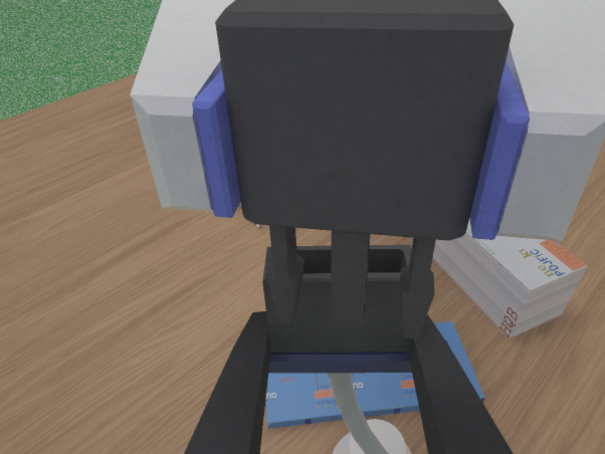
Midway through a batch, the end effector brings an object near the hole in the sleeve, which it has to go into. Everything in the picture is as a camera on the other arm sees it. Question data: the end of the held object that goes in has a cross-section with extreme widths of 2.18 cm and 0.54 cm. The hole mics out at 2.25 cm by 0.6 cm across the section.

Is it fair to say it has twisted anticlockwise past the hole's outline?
No
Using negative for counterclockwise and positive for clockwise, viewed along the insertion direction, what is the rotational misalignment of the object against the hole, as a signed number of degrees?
+9°
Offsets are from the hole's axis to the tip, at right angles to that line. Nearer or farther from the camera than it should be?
nearer
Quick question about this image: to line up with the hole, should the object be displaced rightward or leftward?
It should be displaced leftward.
